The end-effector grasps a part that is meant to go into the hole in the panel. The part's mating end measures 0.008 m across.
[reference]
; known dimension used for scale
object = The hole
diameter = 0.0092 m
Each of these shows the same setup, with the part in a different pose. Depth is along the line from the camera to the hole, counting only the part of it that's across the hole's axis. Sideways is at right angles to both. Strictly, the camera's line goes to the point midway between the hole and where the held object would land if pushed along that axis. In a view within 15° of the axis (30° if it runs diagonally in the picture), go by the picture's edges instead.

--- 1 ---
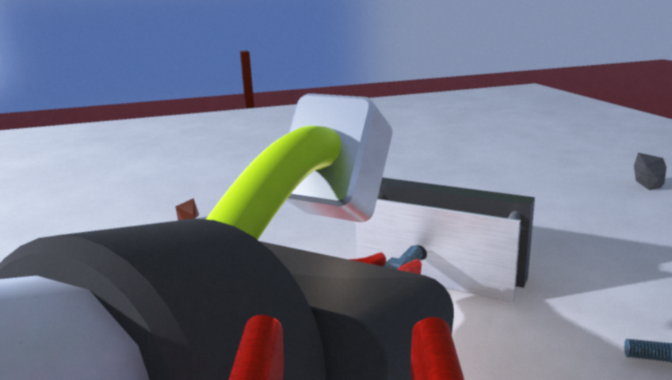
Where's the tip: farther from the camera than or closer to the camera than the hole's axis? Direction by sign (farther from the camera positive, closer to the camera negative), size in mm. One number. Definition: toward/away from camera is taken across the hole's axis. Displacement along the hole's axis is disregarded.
-2.7
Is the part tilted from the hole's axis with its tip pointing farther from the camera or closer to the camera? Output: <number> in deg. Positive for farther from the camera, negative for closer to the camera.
7

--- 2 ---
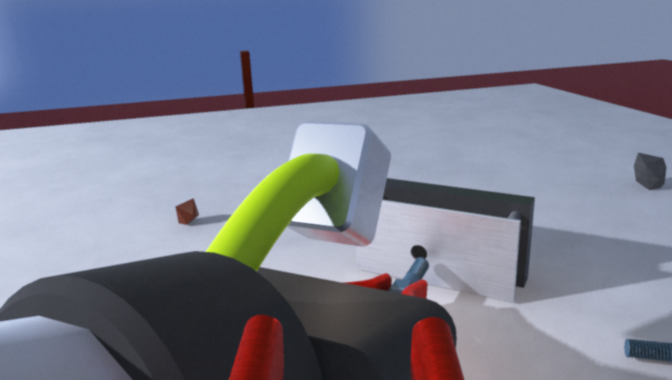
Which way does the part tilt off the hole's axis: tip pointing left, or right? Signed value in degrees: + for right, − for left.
-3
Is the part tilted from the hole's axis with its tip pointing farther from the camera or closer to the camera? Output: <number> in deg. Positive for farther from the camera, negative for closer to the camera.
0
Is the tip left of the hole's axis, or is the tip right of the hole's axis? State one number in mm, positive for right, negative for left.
4.8
